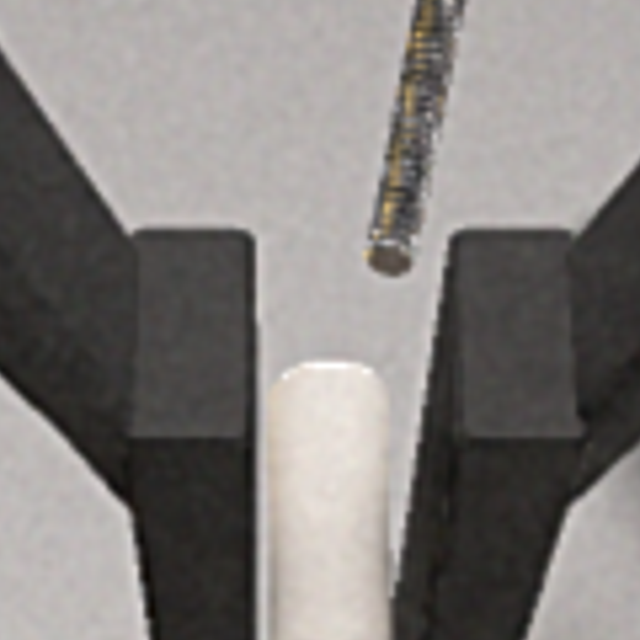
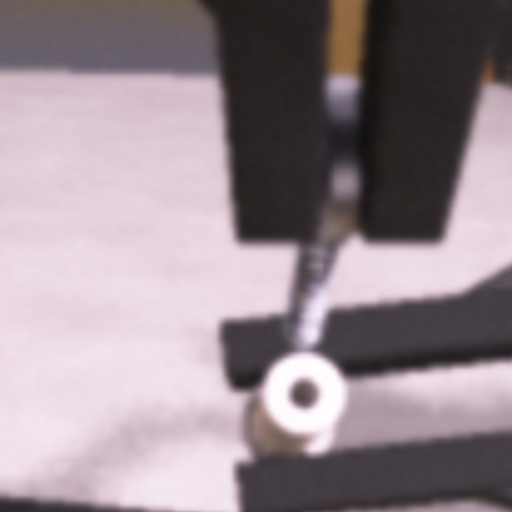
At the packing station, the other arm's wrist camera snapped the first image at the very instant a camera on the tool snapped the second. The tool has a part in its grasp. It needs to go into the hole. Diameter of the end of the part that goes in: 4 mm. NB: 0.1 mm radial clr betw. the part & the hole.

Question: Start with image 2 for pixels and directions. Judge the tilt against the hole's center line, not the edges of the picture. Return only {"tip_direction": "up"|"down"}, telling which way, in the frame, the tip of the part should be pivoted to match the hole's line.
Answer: {"tip_direction": "up"}
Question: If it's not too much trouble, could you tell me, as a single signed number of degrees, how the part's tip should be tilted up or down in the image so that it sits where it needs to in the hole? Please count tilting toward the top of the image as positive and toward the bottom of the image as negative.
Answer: +11°
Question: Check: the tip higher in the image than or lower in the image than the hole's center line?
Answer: Higher
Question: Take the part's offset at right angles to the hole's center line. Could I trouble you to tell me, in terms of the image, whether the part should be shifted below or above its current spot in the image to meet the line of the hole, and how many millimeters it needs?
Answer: Below, 4.6 mm
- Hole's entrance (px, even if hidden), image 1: (328, 393)
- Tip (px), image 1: (389, 262)
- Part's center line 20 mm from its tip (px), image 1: (434, 32)
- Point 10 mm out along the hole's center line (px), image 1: (327, 271)
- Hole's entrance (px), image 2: (304, 393)
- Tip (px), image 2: (300, 330)
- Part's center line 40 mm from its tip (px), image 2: (343, 127)
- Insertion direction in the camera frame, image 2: [-0.11, 0.13, 0.99]
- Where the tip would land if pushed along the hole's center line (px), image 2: (290, 353)
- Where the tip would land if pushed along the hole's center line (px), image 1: (391, 401)
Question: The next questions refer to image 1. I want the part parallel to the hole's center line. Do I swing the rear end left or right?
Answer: Left
